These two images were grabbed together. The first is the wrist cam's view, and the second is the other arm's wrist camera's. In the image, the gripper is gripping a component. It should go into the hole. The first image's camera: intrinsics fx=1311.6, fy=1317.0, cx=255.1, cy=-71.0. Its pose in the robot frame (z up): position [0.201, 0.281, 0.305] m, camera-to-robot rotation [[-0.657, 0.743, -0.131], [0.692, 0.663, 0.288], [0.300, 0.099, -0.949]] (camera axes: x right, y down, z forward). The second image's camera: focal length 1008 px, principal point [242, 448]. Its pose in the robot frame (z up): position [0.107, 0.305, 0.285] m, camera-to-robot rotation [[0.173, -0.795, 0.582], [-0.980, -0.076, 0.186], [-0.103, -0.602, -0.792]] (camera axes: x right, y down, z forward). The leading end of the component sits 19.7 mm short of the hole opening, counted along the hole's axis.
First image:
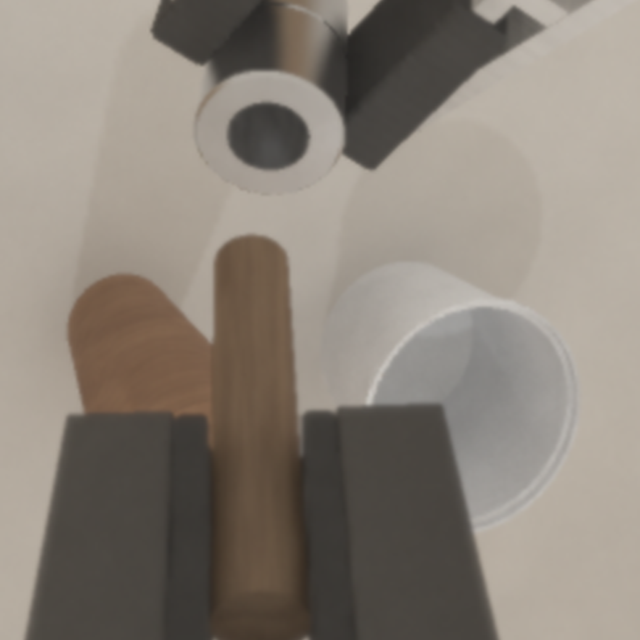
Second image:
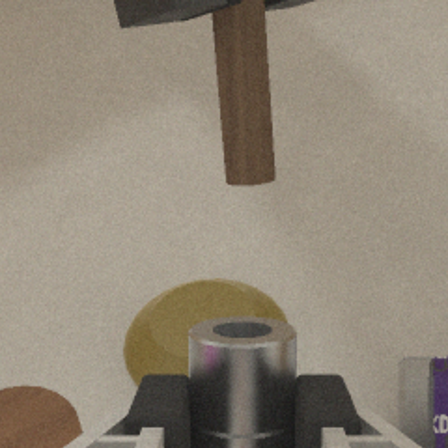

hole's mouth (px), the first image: [268, 136]
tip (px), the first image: [251, 263]
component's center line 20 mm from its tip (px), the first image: [256, 462]
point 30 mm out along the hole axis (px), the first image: [239, 375]
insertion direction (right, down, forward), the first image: [0.08, -0.47, 0.88]
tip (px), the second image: [250, 180]
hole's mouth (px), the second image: [242, 329]
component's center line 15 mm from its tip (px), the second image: [241, 53]
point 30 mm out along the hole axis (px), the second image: [242, 93]
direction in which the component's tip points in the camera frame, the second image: [0.08, 0.90, 0.44]
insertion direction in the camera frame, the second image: [0.00, 0.93, 0.38]
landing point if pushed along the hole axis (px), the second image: [250, 332]
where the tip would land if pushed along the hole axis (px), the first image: [268, 121]
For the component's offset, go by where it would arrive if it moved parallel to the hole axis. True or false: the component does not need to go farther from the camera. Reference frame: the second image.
False
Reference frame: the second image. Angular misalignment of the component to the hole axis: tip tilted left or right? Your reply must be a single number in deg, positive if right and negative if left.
4
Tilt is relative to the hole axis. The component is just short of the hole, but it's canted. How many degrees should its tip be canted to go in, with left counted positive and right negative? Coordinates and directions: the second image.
+4°
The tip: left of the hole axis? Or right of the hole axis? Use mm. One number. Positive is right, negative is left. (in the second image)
1
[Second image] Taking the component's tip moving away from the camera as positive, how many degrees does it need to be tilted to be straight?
-4°
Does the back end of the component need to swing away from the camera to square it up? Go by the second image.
Yes
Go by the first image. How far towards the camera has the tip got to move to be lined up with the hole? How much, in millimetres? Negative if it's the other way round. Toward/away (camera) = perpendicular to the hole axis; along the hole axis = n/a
-2
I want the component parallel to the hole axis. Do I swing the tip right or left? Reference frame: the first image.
right
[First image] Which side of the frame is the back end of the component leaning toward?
Right
